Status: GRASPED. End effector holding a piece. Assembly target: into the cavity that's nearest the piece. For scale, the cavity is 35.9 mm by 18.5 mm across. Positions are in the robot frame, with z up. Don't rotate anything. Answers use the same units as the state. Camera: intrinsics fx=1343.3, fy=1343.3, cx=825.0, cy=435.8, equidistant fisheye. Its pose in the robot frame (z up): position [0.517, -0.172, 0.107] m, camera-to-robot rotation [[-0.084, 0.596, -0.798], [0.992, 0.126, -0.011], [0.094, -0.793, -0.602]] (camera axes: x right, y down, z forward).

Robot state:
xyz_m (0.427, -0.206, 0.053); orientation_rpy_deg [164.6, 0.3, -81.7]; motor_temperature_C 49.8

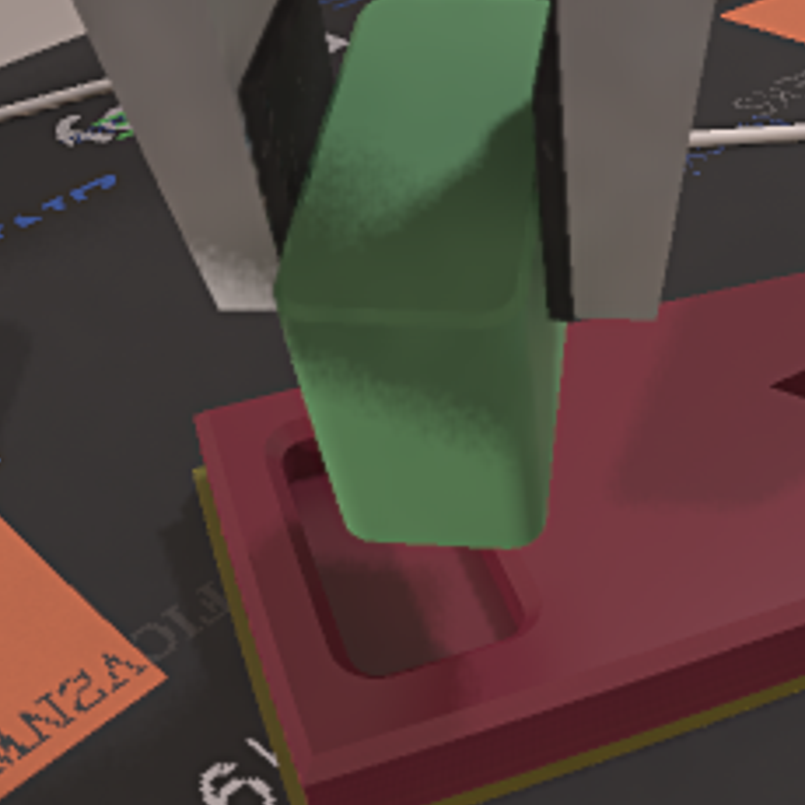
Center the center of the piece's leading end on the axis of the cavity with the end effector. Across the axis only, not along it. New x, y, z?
(0.425, -0.216, 0.054)
